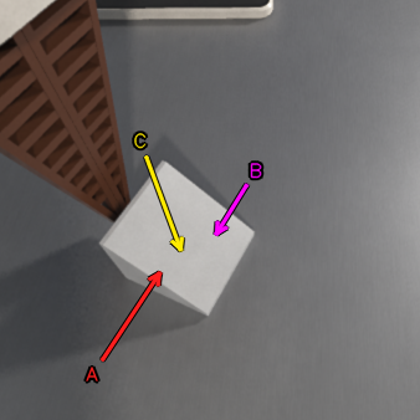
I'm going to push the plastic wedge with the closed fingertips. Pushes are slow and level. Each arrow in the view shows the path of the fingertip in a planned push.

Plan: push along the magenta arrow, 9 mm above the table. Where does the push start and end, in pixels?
From (246, 185) to (216, 233)

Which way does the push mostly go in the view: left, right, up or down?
down

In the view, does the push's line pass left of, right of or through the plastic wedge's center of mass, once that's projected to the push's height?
Right of it

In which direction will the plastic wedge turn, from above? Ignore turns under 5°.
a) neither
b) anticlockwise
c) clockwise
c
